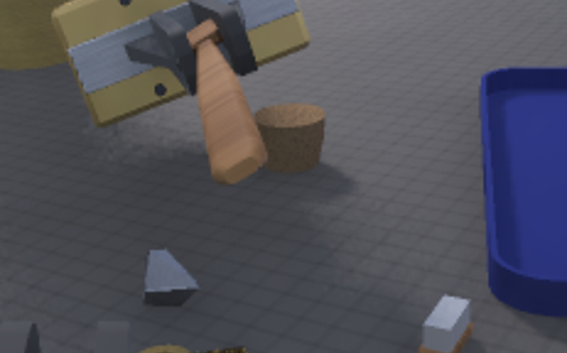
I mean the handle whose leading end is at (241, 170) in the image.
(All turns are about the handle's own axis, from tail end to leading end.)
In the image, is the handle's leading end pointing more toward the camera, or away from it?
toward
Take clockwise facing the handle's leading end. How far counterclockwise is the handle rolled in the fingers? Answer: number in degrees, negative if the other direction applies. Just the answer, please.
12.0
